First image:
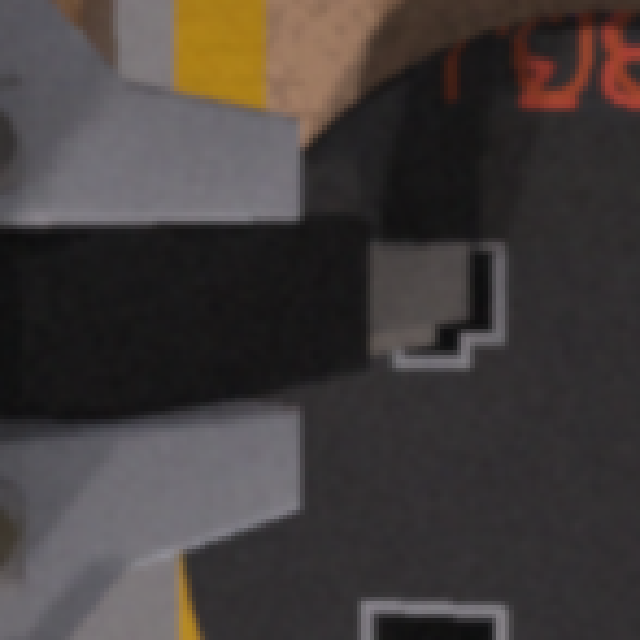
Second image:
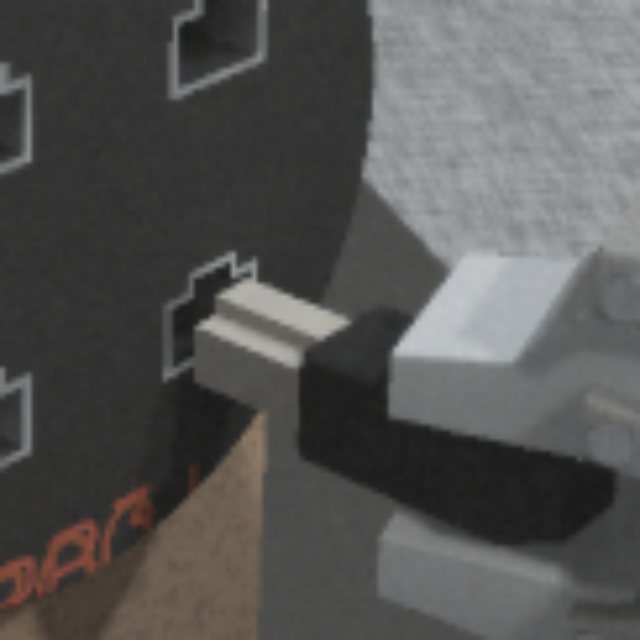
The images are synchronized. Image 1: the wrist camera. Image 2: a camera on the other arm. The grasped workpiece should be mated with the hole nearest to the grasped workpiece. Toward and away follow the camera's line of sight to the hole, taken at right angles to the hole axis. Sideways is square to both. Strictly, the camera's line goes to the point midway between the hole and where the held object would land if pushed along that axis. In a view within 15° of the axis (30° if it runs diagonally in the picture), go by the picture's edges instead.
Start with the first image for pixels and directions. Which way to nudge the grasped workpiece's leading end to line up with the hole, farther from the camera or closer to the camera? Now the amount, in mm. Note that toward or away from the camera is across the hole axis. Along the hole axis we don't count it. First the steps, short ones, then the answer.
The first image: tip at x=411, y=281, hole at x=431, y=292
The second image: tip at x=229, y=332, hole at x=210, y=318
Let g be the gap along the axis, d the offset away from the first image's camera, and s the offset downward in the first image
s ≈ -1.2 mm
In the first image it looks 1.6 mm out along the axis: 0.53 g + 0.85 d + 0.01 s = 1.6
In the second image it looks 2.4 mm out along the axis: 0.81 g + 0.43 d - 0.4 s = 2.4
Solving: g = 2.0 mm, d = 0.6 mm
So: 0.6 mm closer
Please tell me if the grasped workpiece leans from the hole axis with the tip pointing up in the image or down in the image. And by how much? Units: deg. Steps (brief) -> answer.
Tip at x=411, y=281
30 mm back along its center line: x=154, y=309
If it were straight, that would be at x=169, y=305
The difference has a component of 2.7 px down in the image
At about 13.91 px/mm, that's 2.7 / 13.91 = 0.2 mm
Its back end leans asin(0.2 / 30) = 0° that way
So: 0°
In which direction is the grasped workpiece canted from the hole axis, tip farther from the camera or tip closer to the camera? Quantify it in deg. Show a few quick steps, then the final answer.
Tip at x=411, y=281
30 mm back along its center line: x=154, y=309
If it were straight, that would be at x=169, y=305
The difference has a component of 15.1 px farther from the camera
At about 12.36 px/mm, that's 15.1 / 12.36 = 1.2 mm
Its back end leans asin(1.2 / 30) = 2° that way, so its tip points closer to the camera
So: 2° closer
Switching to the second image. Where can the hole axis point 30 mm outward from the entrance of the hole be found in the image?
x=428, y=421
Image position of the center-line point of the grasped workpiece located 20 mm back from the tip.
x=377, y=395
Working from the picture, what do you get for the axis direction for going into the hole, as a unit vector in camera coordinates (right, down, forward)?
[-0.80, -0.26, 0.54]
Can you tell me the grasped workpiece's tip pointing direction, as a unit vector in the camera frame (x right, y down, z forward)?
[-0.82, -0.24, 0.51]
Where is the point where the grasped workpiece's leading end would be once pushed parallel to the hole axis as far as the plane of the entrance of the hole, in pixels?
x=214, y=325
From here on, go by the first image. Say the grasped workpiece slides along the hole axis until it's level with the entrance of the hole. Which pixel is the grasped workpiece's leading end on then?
x=425, y=279
